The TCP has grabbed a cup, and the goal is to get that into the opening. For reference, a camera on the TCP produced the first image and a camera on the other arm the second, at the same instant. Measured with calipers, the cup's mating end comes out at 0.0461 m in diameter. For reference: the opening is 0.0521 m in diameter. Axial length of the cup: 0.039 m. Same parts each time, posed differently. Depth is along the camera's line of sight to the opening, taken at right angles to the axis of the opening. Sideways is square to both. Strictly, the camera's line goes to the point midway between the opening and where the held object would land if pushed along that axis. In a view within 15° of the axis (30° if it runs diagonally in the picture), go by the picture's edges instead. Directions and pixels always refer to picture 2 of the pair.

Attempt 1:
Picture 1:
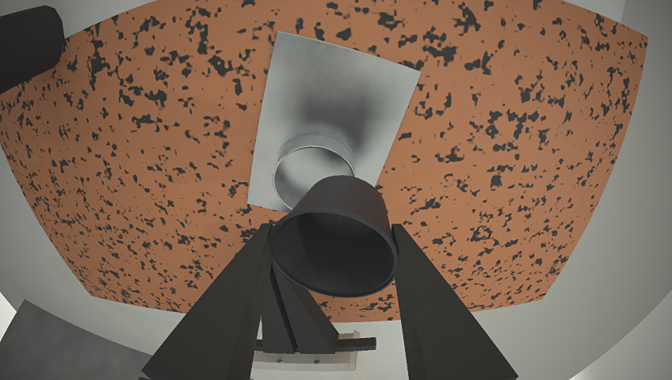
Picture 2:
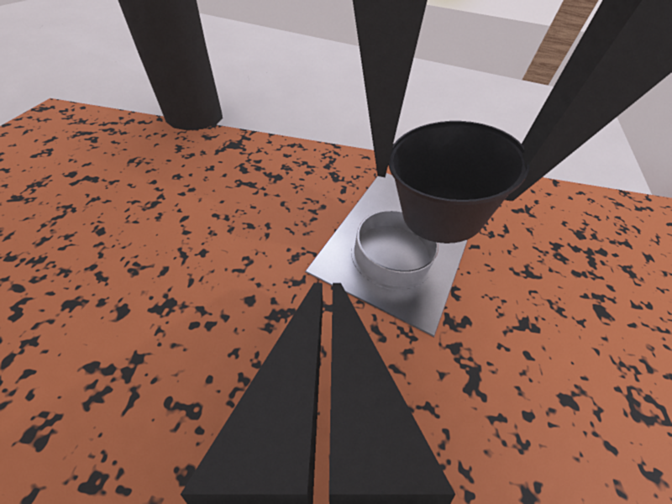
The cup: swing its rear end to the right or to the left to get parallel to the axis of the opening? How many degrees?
Right, 10°

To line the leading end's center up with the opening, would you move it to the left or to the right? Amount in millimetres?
Left, 19.5 mm

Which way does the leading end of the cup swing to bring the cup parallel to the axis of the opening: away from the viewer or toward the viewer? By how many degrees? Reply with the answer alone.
Toward, 5°
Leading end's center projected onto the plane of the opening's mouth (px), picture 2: [428, 243]

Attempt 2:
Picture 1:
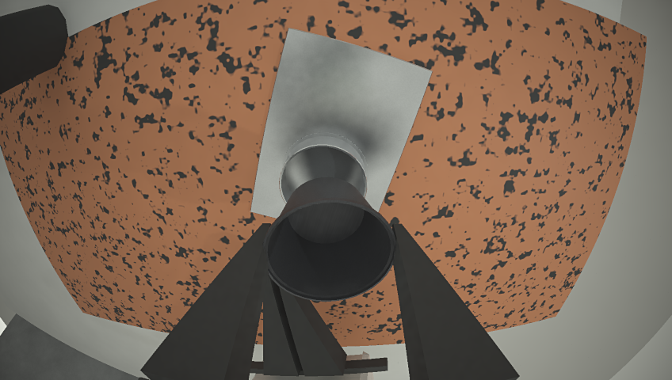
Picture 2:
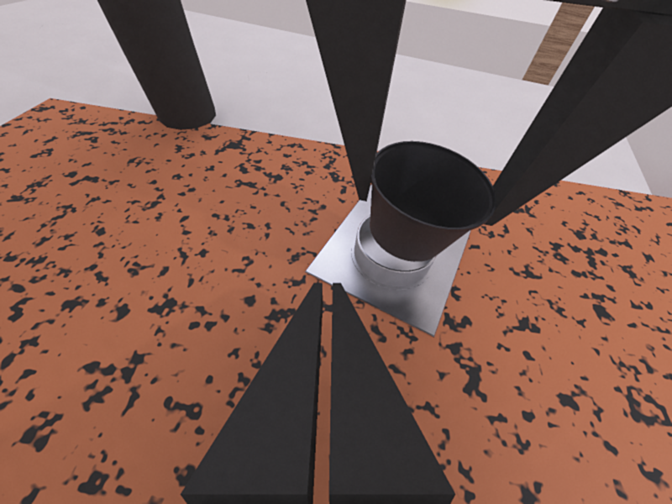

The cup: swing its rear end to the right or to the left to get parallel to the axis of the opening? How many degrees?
Left, 5°

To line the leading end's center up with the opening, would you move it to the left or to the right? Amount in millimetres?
Left, 3.8 mm

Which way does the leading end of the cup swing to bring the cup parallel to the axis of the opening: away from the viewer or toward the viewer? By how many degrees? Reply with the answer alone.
Toward, 1°
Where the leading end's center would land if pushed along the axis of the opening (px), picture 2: [400, 248]

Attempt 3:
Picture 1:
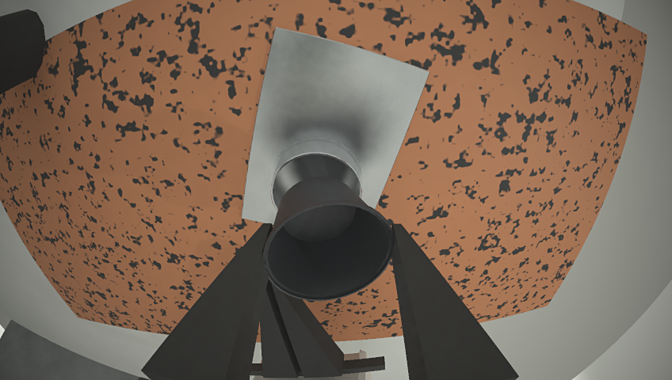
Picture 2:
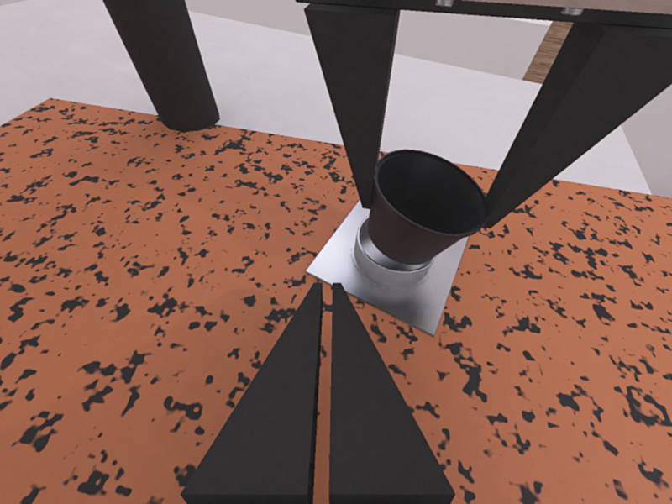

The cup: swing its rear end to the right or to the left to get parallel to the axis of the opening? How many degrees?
Left, 9°

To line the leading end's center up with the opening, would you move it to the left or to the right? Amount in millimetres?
Left, 2.1 mm
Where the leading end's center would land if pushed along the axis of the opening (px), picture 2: [398, 244]

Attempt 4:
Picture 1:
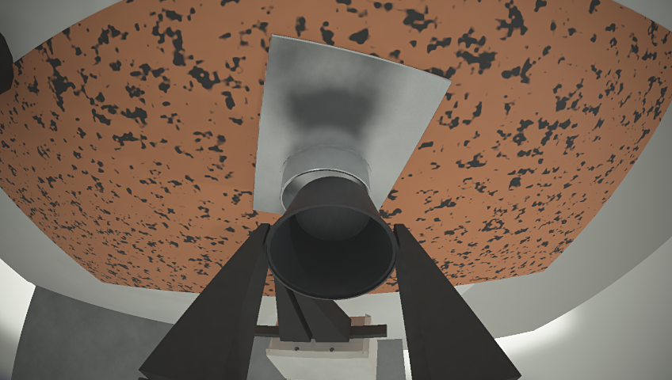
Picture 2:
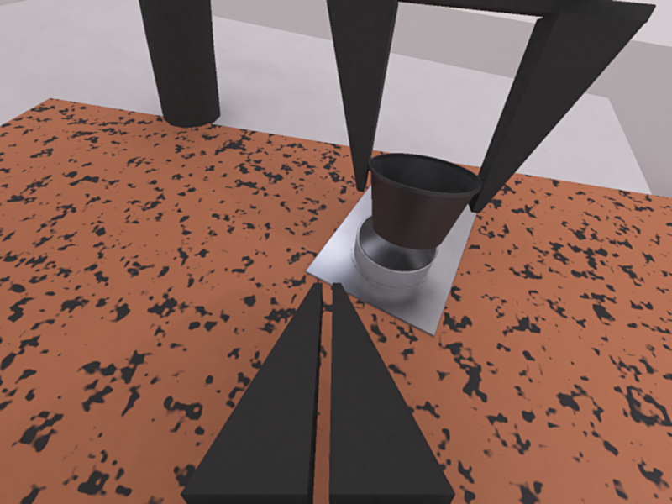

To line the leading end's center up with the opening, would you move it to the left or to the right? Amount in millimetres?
Left, 4.0 mm

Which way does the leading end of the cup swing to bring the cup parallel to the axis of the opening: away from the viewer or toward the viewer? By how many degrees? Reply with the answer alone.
Away, 17°
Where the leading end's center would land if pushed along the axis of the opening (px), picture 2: [404, 238]

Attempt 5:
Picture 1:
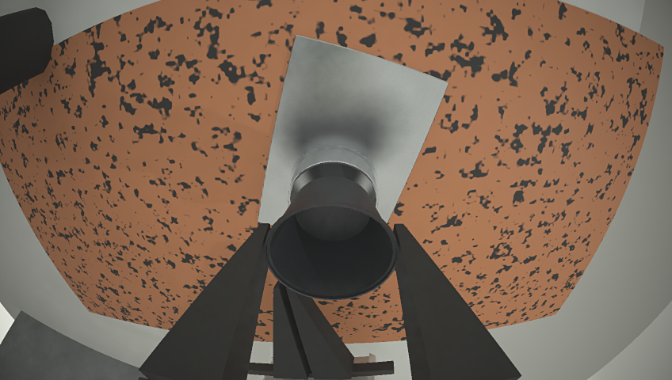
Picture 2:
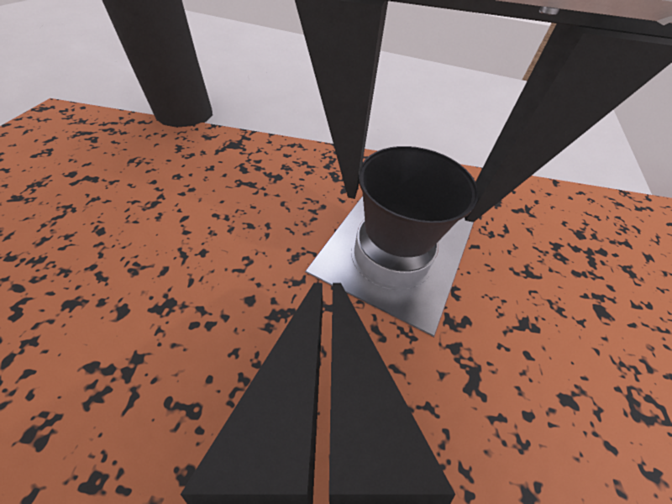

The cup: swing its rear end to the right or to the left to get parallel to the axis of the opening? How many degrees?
0°

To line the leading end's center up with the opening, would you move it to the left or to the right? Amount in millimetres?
0.0 mm

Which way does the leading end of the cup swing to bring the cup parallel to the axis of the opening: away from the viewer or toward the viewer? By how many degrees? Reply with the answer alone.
0°
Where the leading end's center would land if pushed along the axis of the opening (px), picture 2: [397, 238]
